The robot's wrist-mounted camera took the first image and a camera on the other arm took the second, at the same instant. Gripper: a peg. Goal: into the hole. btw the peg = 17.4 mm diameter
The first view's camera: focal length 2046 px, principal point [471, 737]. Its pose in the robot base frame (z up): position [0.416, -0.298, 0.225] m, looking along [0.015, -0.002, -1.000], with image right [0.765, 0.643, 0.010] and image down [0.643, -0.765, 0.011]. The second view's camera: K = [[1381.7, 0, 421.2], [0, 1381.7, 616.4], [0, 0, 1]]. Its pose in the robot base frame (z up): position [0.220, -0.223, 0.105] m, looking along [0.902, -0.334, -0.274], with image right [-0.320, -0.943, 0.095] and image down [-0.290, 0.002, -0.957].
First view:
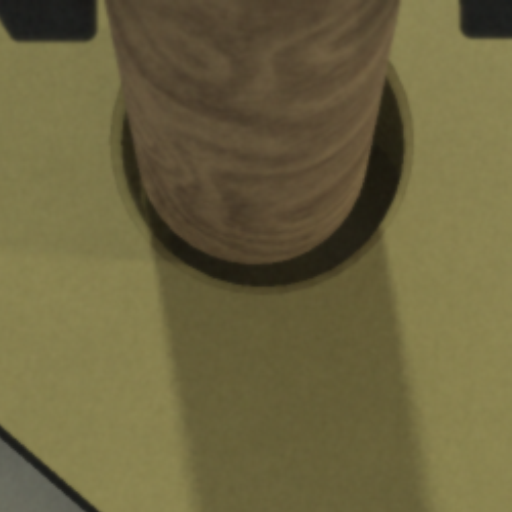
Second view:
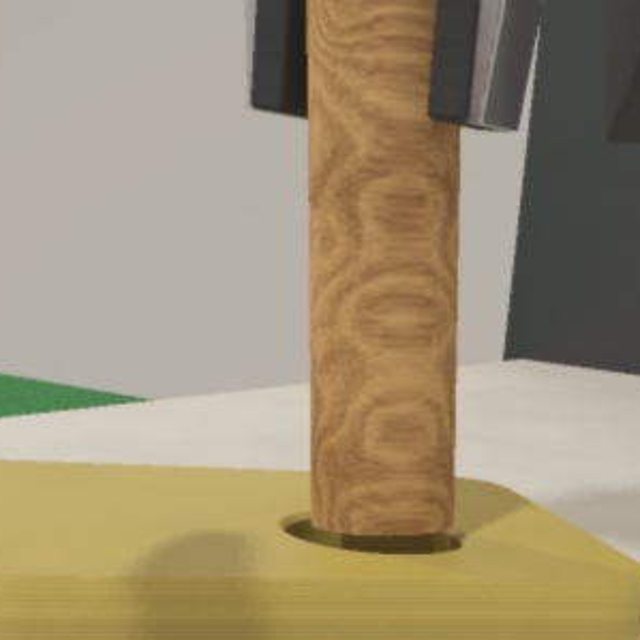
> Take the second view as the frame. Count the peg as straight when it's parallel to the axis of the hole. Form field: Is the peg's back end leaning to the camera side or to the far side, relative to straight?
The back end leans 3° to the far side.
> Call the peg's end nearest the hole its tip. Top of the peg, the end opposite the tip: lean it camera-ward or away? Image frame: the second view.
Camera-ward
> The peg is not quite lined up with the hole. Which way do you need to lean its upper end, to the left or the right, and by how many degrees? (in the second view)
To the right, 5°
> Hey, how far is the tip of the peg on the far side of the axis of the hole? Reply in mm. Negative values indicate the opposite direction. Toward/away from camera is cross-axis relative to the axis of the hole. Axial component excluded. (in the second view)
0.3
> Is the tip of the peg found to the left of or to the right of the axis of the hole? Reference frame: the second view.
right
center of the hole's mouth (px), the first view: [262, 142]
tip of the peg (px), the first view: [252, 149]
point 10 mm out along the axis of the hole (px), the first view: [249, 103]
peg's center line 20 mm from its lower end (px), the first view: [252, 65]
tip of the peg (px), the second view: [382, 523]
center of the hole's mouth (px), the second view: [374, 531]
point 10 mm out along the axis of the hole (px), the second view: [381, 449]
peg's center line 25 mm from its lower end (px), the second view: [383, 313]
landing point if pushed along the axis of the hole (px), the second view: [381, 531]
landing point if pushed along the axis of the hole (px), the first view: [253, 152]
